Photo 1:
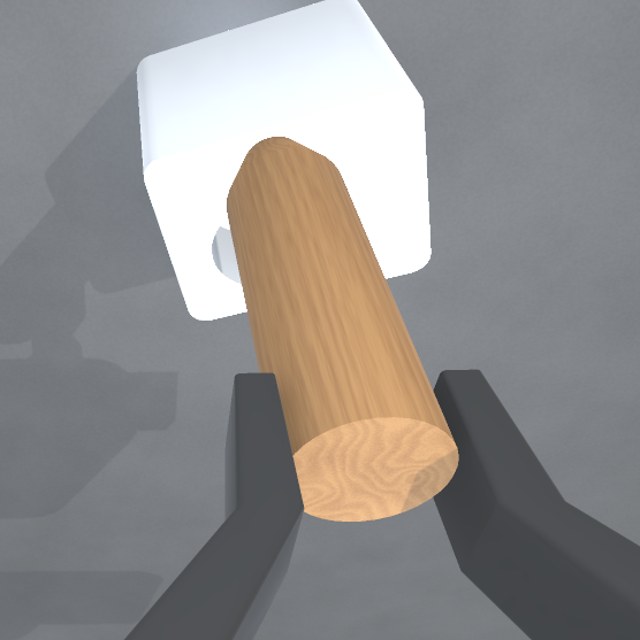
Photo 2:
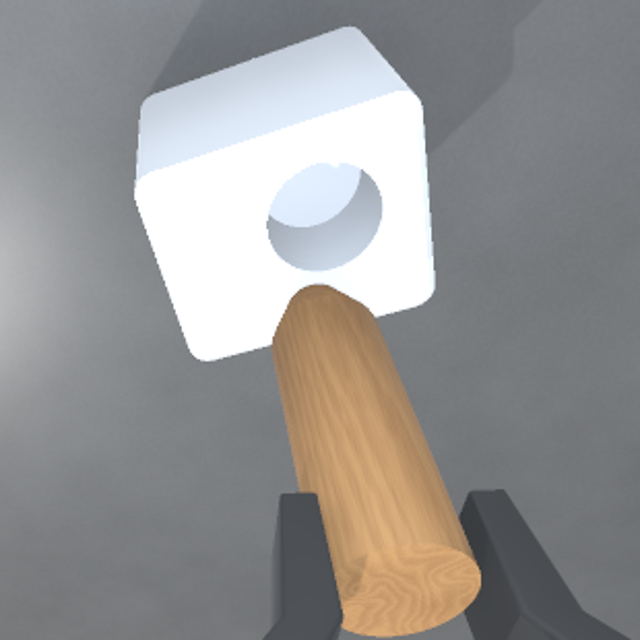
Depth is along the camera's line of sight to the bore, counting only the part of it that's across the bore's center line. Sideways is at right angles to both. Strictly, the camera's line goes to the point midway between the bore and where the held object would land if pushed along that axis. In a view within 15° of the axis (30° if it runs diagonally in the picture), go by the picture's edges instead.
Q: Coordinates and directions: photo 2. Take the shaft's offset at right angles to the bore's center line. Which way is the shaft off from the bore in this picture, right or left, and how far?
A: Left, 6 mm

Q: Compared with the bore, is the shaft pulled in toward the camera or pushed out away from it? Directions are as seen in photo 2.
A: Pushed out

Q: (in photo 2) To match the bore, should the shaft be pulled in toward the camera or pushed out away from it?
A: Pulled in

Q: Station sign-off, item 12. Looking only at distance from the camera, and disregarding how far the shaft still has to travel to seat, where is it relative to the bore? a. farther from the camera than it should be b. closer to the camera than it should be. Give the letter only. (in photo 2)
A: a
